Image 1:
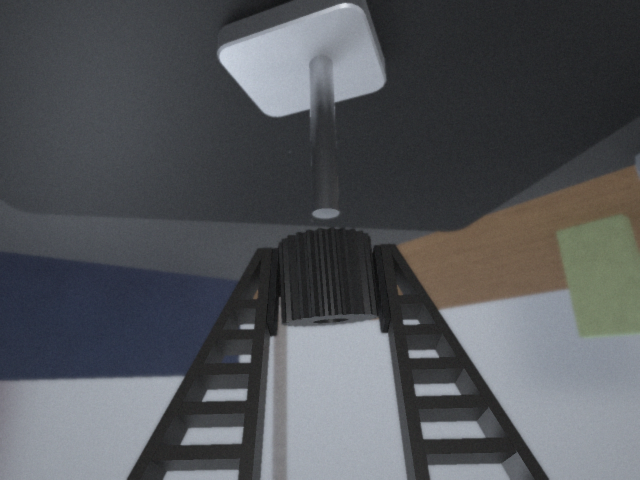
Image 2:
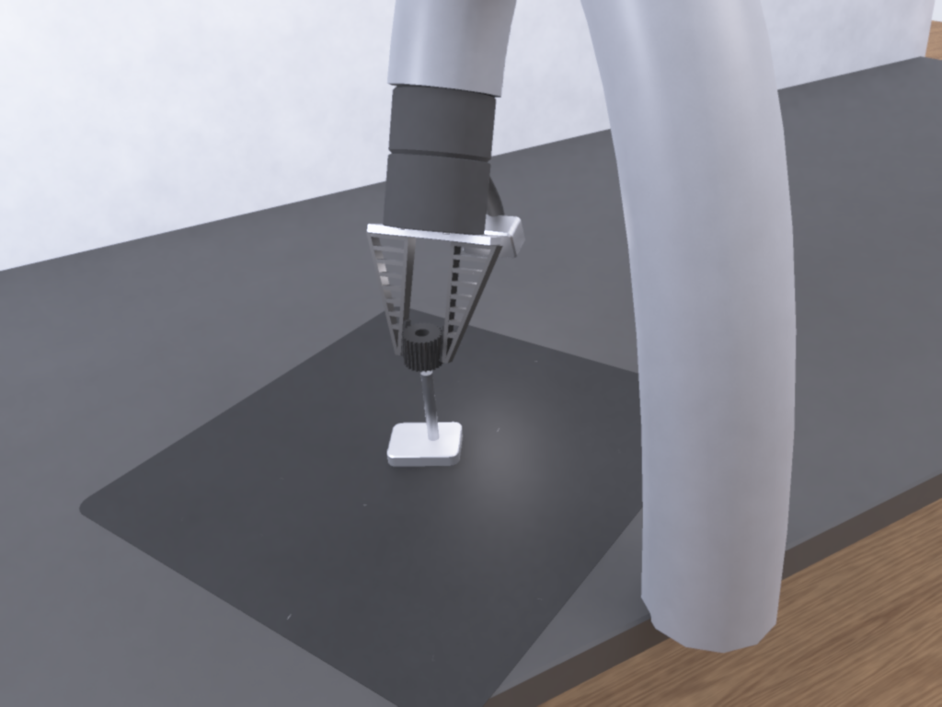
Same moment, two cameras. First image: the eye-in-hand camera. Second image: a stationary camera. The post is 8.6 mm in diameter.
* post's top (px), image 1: (325, 213)
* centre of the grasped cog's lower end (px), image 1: (324, 242)
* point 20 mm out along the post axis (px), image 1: (327, 275)
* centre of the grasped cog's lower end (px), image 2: (423, 361)
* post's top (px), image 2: (426, 372)
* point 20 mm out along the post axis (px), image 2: (423, 348)
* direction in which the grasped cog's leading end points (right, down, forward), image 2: [0.03, 0.85, 0.53]
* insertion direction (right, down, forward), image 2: [0.07, 0.86, 0.50]
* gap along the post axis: 9.4 mm
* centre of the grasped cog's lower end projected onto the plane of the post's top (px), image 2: (425, 372)
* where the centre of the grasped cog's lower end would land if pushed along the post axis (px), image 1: (323, 214)
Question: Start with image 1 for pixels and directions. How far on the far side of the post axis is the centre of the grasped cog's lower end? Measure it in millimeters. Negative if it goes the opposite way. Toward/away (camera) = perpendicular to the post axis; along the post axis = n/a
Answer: 0.6
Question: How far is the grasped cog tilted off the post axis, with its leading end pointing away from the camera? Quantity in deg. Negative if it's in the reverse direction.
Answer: -0.9
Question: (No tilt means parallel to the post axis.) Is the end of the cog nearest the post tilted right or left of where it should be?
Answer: left
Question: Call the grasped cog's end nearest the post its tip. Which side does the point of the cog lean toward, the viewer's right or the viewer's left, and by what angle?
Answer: The viewer's left, 2.9°
